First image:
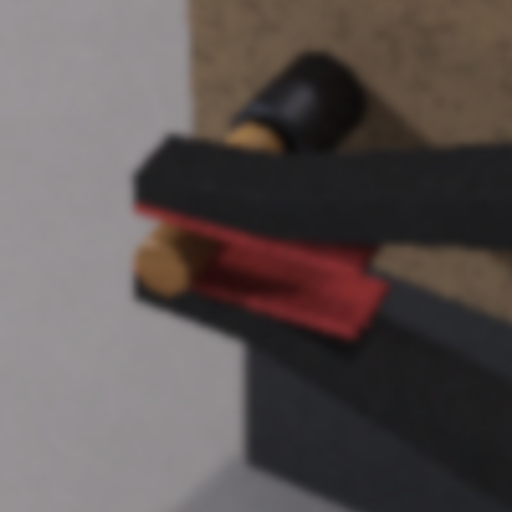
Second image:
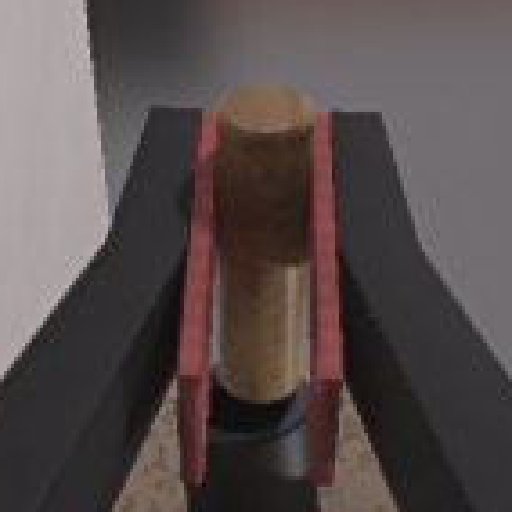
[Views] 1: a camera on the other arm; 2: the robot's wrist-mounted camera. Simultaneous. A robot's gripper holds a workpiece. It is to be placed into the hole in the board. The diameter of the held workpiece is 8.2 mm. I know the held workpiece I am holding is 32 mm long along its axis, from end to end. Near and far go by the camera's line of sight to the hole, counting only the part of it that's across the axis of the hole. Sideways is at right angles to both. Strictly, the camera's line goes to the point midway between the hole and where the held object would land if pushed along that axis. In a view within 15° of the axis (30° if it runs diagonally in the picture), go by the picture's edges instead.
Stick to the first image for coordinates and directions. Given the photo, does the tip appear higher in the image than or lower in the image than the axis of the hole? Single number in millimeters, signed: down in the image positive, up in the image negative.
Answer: -1.0

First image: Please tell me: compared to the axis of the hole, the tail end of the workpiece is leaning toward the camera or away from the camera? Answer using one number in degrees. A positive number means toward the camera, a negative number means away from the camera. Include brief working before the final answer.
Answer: Tip at [258, 150]
30 mm back along its center line: [165, 263]
If it were straight, that would be at [137, 269]
The difference has a component of 21.2 px toward the camera
At about 4.66 px/mm, that's 21.2 / 4.66 = 4.5 mm
Its tail end leans asin(4.5 / 30) = 9° that way, so its tip points away from the camera
Answer: 9

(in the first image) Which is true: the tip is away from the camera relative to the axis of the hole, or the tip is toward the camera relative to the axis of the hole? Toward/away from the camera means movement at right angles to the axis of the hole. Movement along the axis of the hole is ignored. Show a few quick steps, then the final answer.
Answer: The first image: tip at [258, 150], hole at [269, 148]
The second image: tip at [259, 373], hole at [243, 398]
Let g be the gap along the axis, d the offset away from the first image's camera, and s the offset downward in the first image
s ≈ -1.0 mm
In the first image it looks 1.2 mm out along the axis: 0.74 g + 0.67 d = 1.2
In the second image it looks 1.8 mm across the axis (right is positive): -0.77 d - 0.64 s = 1.8
Solving: g = 3.0 mm, d = -1.5 mm
Answer: Toward

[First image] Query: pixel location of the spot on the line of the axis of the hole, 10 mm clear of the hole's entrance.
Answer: [231, 186]

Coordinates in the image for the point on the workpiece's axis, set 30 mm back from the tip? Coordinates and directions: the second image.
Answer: [265, 122]

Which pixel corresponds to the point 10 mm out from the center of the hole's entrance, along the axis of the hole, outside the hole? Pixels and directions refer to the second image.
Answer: [235, 315]

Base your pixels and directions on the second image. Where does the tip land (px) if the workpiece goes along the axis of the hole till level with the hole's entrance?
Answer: [261, 397]

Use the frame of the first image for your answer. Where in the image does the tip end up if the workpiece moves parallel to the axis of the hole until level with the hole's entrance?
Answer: [269, 138]
